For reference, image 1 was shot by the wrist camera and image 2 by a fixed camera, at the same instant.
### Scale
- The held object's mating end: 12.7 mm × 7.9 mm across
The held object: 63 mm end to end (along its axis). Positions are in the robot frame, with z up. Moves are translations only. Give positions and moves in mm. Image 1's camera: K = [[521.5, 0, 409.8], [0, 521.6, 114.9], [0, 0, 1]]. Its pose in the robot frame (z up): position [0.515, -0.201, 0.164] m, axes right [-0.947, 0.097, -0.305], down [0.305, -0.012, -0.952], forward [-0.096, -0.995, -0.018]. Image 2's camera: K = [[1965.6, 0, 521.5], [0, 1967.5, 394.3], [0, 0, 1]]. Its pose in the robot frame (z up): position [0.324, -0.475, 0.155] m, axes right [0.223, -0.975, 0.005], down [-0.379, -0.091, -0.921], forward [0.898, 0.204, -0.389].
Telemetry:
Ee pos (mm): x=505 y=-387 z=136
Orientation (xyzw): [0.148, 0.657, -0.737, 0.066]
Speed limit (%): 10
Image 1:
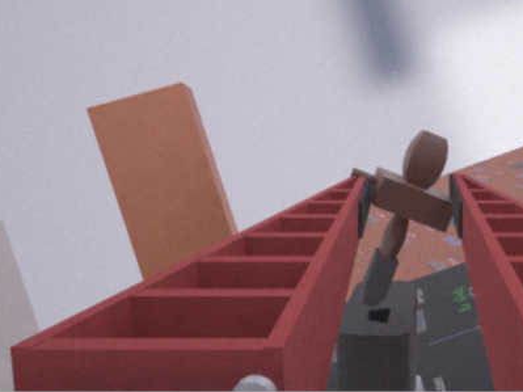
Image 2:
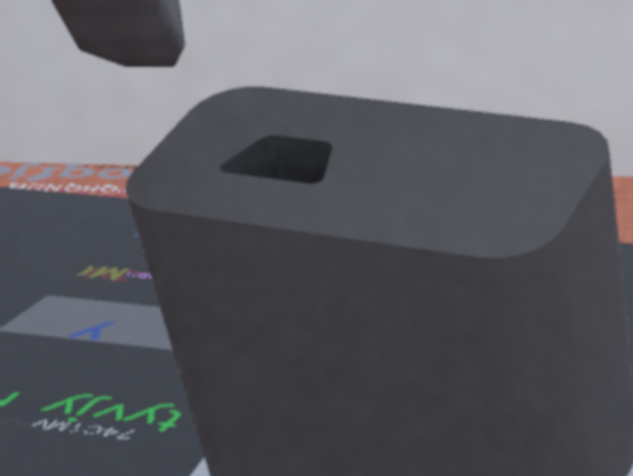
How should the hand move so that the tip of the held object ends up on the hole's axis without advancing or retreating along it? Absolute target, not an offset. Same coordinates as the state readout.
x=501 y=-402 z=135
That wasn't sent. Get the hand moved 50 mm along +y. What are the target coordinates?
x=505 y=-337 z=136
